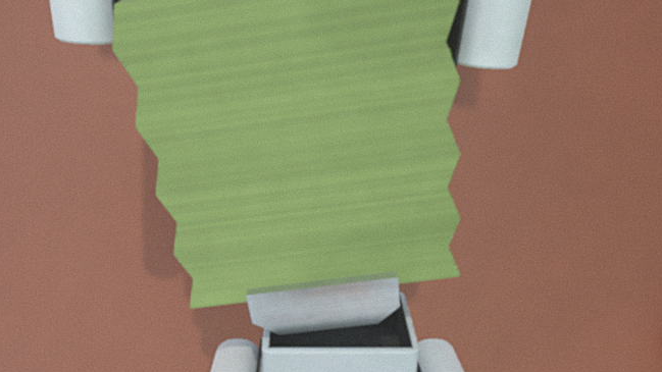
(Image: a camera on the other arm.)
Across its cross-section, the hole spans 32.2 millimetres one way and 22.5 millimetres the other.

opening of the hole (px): (338, 319)
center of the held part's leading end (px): (327, 309)
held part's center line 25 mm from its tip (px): (313, 213)
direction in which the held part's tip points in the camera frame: [0.14, 0.83, 0.54]
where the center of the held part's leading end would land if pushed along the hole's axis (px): (327, 321)
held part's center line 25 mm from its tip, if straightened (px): (329, 211)
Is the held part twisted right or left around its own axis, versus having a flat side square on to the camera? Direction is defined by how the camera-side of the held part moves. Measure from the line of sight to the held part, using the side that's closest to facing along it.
left
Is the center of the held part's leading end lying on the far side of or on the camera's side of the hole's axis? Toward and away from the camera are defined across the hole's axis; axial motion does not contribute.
camera's side
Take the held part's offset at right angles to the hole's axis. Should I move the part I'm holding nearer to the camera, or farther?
I should move it farther.
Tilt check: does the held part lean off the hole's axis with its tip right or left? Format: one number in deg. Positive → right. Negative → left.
8
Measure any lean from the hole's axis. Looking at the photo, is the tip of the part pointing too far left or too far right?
It's pointing too far right.
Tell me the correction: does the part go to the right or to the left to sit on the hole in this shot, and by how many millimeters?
To the right, 3 millimeters
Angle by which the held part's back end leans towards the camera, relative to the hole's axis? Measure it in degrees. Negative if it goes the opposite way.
1
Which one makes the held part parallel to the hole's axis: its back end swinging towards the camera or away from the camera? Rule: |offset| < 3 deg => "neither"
neither
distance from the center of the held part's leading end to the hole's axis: 3 mm
